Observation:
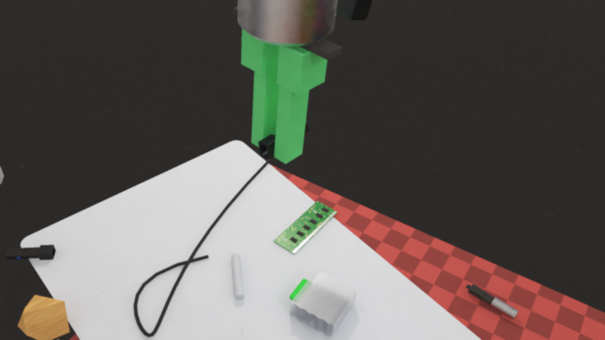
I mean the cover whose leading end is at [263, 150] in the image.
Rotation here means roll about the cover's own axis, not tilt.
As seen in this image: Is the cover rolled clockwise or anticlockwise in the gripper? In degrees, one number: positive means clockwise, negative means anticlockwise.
-14
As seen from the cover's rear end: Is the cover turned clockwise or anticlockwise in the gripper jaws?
Clockwise
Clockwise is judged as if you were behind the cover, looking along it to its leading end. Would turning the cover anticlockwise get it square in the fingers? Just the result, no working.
Yes
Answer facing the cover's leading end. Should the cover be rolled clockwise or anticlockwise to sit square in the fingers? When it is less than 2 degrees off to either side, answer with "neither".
Clockwise
